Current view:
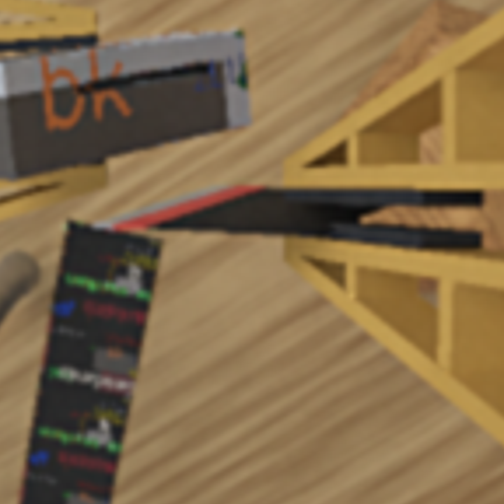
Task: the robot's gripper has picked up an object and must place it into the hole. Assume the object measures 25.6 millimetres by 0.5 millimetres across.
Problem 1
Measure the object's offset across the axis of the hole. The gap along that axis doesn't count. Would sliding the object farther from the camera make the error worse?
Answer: Yes
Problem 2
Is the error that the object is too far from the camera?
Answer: Yes
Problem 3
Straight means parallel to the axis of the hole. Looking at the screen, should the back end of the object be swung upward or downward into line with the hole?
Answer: downward
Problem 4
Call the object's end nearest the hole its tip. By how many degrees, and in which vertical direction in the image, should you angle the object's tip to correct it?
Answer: 2° up
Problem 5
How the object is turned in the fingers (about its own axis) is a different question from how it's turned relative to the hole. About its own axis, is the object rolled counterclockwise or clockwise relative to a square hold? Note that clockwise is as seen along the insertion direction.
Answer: Counterclockwise
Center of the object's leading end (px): [157, 205]
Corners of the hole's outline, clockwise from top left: [77, 83], [210, 61], [211, 72], [78, 96]
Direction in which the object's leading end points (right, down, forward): [-0.74, 0.00, 0.67]
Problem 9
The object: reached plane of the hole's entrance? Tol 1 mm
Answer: Yes
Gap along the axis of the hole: 0.2 mm
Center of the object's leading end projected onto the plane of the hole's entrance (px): [157, 205]
